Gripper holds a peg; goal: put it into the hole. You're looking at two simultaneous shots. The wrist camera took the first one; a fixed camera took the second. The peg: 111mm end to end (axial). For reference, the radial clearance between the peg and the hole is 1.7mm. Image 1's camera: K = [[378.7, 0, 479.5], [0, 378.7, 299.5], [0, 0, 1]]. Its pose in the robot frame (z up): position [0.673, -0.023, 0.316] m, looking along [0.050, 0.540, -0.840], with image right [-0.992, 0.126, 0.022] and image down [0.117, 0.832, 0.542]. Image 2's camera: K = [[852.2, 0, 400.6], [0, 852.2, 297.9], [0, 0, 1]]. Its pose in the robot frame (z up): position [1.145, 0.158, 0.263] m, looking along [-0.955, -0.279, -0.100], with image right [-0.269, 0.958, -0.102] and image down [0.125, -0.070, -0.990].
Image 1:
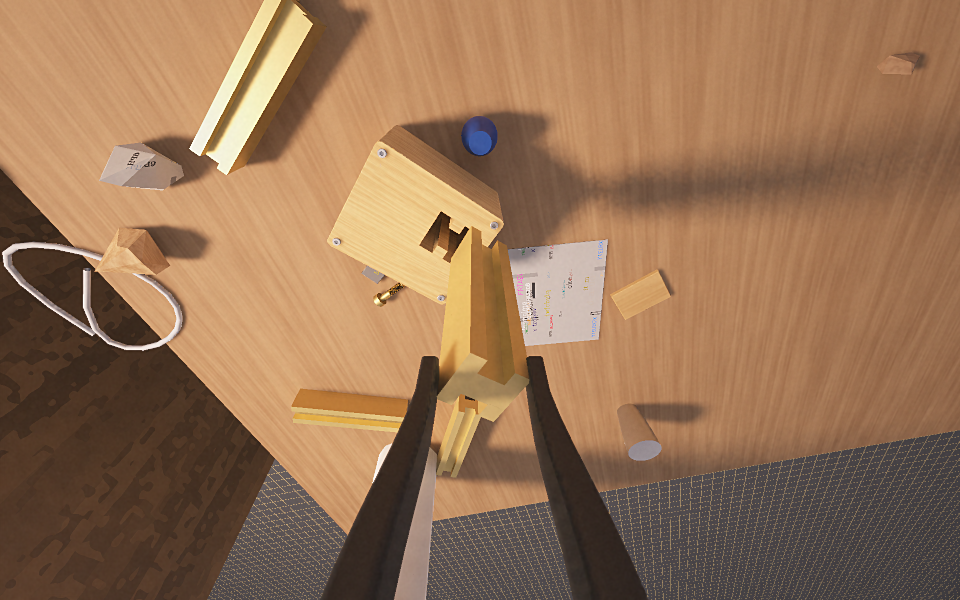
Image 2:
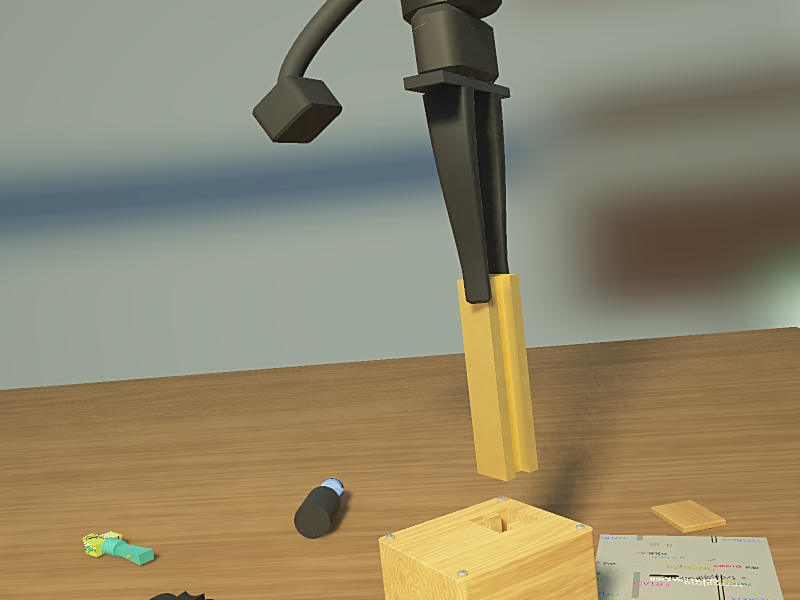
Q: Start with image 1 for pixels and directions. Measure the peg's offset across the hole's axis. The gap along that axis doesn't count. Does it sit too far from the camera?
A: No.

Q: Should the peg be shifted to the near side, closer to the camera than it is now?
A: No

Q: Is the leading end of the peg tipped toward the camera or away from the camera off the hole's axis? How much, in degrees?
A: Away, 1 degree

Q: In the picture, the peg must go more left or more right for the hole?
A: More left

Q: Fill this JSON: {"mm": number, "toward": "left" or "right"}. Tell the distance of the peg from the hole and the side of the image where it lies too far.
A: {"mm": 19, "toward": "right"}

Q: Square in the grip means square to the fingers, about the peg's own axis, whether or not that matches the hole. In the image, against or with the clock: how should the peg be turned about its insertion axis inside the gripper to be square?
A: against the clock

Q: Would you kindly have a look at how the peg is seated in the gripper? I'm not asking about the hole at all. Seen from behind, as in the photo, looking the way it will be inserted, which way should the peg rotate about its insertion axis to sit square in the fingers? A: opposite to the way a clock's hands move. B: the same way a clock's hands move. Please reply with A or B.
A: A

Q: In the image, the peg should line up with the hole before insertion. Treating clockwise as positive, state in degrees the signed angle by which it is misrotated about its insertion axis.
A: -3°

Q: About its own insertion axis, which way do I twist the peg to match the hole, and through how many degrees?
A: Clockwise, through 3 degrees.
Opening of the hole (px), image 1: (448, 239)
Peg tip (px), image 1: (478, 252)
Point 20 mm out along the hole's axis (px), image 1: (446, 253)
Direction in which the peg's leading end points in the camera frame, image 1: [-0.01, -0.53, 0.85]
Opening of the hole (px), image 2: (503, 519)
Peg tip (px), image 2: (507, 471)
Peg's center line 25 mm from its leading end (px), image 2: (503, 428)
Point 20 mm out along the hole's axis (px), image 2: (500, 483)
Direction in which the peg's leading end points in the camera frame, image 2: [0.11, 0.99, 0.10]
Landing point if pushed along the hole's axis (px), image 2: (511, 506)
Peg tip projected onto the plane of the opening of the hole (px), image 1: (478, 238)

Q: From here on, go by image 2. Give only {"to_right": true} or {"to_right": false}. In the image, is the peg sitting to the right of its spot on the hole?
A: {"to_right": true}

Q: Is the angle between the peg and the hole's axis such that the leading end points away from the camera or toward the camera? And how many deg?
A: 0 degrees

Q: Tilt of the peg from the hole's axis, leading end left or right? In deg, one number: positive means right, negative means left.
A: 1
